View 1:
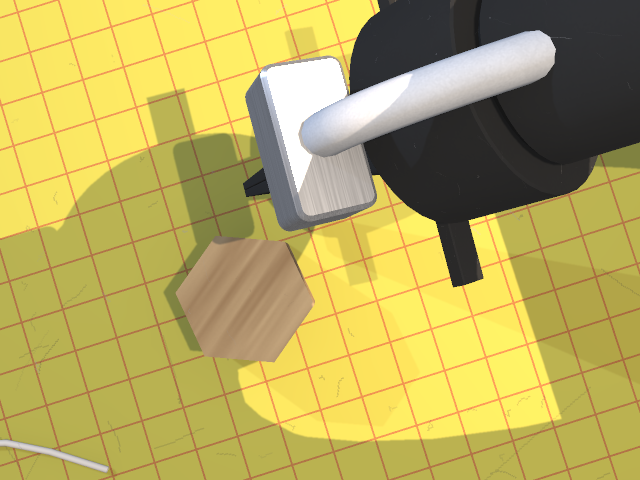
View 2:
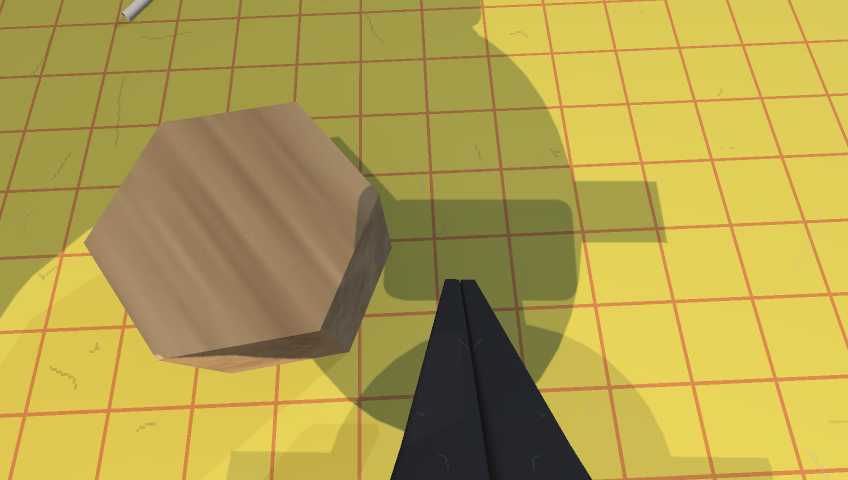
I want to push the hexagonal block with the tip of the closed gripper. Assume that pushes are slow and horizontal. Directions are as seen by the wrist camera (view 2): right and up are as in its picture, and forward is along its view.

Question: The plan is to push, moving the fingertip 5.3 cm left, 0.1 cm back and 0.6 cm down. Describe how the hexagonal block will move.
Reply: It slides, and turns clockwise by about 35° (seen from above).

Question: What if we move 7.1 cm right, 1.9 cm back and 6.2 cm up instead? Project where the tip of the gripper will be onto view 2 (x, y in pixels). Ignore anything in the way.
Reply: (834, 2)
